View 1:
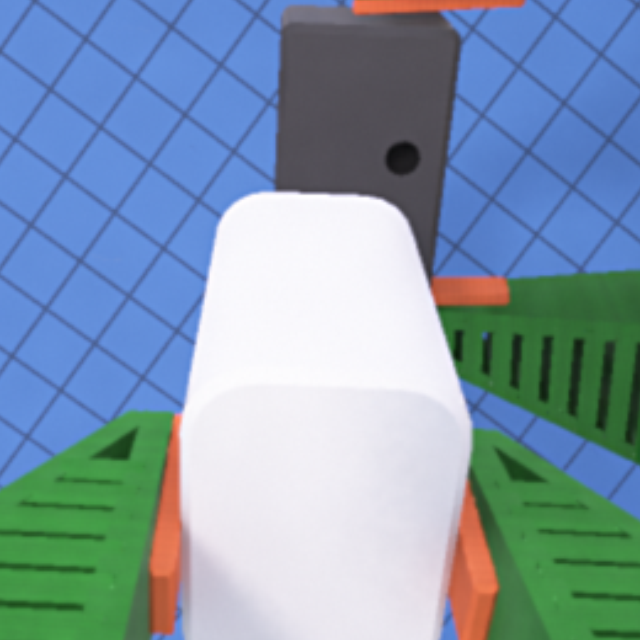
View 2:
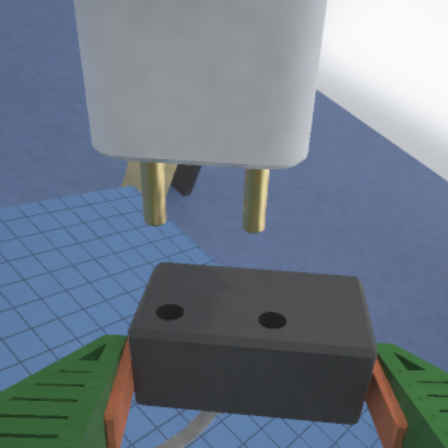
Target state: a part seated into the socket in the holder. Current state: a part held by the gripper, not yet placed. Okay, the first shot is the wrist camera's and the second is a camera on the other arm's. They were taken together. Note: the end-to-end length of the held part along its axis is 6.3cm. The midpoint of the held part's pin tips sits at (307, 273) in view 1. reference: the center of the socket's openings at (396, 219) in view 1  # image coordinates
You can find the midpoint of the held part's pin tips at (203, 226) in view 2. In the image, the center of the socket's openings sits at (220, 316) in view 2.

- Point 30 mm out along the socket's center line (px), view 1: (419, 299)
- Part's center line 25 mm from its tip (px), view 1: (310, 352)
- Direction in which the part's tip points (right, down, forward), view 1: [0.02, -0.48, 0.88]
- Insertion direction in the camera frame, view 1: [0.02, -0.48, 0.88]
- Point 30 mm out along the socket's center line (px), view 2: (225, 153)
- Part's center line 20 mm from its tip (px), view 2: (204, 118)
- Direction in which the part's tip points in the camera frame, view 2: [-0.03, 0.80, 0.60]
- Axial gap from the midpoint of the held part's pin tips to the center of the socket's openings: 11.1 mm
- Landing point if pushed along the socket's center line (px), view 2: (203, 275)
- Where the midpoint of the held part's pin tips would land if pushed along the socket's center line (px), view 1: (306, 245)
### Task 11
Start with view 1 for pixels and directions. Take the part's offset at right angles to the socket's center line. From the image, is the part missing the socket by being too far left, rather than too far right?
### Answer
Yes
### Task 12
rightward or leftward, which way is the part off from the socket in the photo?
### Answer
leftward
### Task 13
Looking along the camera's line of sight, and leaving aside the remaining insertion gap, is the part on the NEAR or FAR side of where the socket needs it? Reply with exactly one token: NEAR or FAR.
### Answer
FAR
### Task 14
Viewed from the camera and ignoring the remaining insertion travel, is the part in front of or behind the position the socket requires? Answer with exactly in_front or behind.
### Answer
behind
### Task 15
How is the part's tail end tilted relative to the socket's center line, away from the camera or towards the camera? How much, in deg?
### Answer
0°
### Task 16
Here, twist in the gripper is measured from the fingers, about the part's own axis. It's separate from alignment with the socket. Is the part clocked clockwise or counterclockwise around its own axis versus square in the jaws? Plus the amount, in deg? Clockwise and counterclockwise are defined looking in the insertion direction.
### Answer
1° counterclockwise
